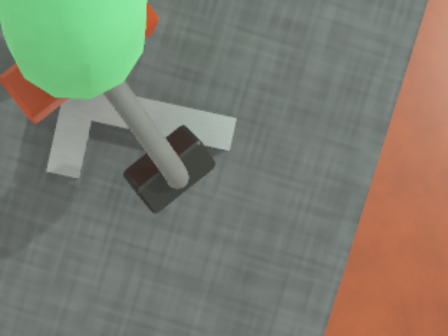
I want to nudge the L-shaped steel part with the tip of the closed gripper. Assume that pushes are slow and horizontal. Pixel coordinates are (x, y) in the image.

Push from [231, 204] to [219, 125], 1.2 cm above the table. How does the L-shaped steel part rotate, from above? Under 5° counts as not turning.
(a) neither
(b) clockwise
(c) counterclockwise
c
